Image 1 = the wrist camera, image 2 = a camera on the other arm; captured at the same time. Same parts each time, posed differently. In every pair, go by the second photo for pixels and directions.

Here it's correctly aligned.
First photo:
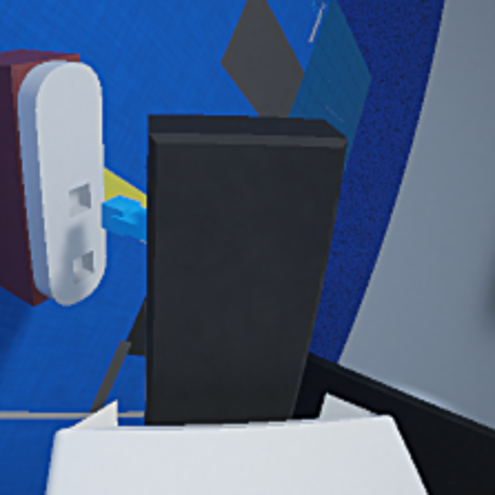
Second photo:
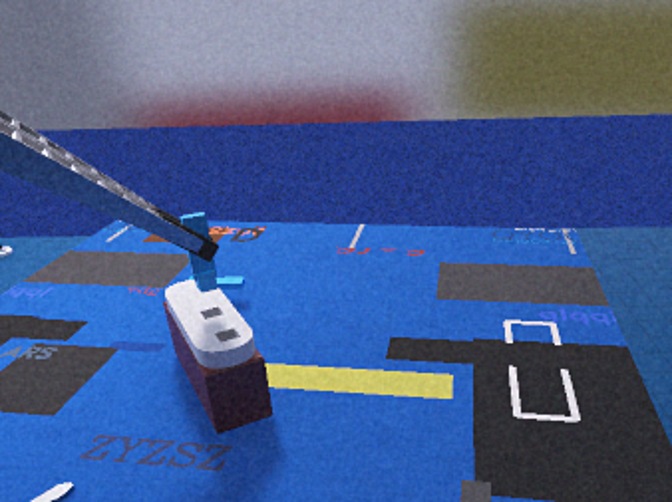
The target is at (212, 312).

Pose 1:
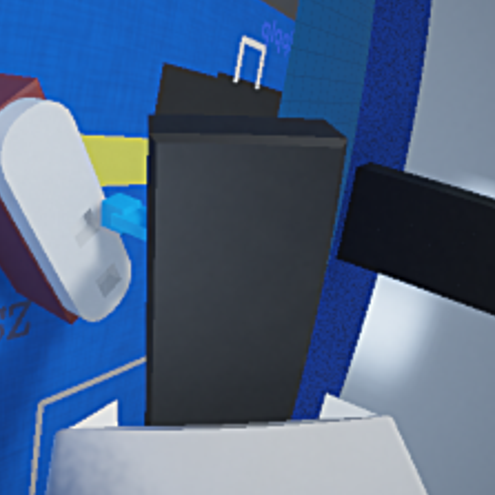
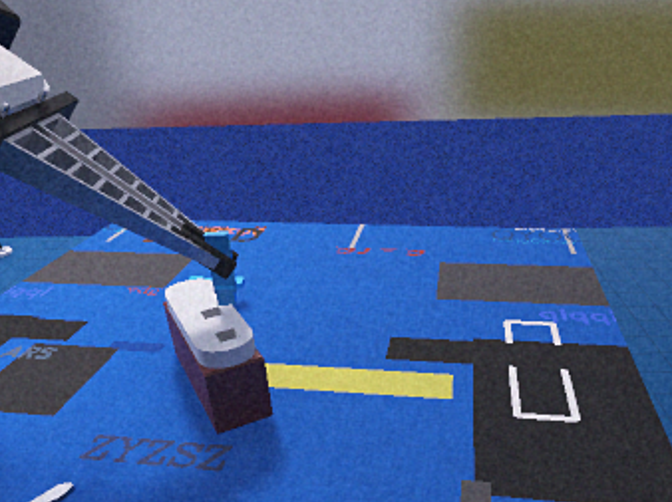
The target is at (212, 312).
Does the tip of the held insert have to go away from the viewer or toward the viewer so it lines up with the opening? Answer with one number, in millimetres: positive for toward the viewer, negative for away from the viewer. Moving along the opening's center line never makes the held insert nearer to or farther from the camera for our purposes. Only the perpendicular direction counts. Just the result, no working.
3.0
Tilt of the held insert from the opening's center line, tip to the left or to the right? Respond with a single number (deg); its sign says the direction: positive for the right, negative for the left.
-1
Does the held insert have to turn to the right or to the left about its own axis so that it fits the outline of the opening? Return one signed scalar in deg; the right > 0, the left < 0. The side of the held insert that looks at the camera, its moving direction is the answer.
23
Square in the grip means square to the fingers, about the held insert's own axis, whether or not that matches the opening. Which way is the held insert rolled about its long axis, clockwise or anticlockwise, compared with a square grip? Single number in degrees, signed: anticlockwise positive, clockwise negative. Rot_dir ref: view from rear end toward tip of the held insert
0
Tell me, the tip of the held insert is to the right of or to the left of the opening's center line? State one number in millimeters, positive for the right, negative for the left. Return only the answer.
7.3
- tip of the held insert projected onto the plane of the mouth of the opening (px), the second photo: (228, 306)

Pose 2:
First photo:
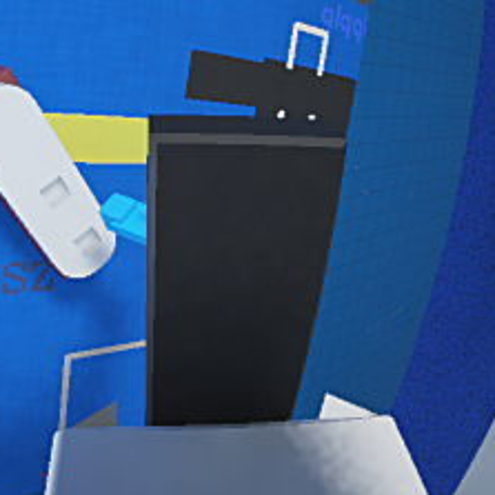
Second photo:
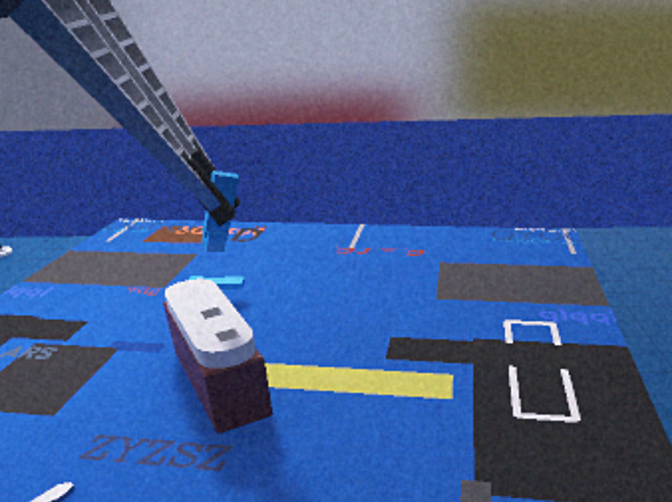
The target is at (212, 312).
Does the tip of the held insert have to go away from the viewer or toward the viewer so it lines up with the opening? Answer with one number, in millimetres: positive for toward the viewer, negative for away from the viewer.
1.1
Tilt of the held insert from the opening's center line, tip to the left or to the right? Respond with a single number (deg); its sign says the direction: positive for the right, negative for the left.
-18
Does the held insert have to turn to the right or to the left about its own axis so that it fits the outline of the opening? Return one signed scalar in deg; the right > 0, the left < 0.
1
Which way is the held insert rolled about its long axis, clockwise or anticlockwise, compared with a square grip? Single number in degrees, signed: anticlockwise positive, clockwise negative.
26
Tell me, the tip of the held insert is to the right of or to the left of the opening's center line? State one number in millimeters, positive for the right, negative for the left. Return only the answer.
5.2
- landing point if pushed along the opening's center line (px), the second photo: (224, 309)
